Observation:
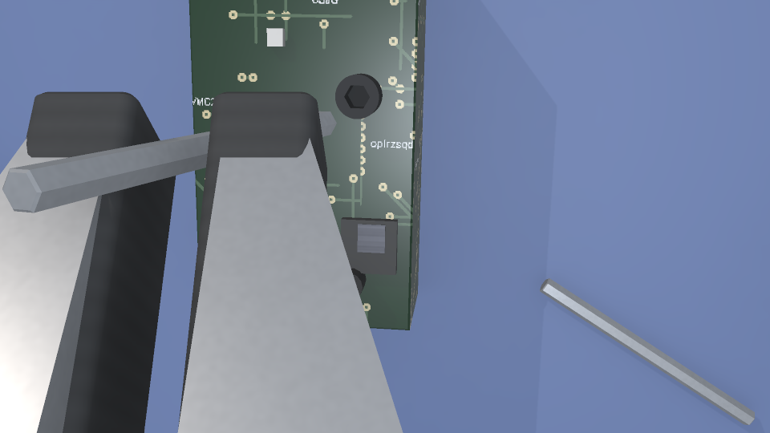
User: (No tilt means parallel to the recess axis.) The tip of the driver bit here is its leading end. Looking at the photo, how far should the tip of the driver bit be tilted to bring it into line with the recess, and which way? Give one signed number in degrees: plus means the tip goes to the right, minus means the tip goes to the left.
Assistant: -13°
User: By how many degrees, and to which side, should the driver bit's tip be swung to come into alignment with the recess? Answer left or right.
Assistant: 13 degrees, left
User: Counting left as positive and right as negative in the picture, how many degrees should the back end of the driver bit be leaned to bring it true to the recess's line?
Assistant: -13°
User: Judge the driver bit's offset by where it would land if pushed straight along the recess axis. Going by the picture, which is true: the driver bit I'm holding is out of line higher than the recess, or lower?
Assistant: lower
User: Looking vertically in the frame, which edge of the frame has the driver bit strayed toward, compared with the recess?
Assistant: The bottom edge
